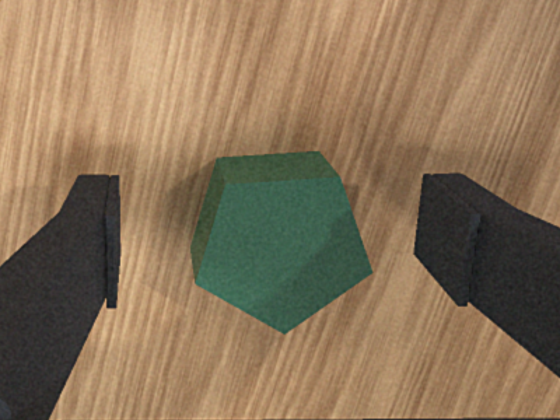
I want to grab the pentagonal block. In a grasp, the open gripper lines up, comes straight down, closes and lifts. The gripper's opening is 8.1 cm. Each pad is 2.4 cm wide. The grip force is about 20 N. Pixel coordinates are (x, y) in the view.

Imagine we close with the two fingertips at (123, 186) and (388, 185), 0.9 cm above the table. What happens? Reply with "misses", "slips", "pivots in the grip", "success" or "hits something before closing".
success
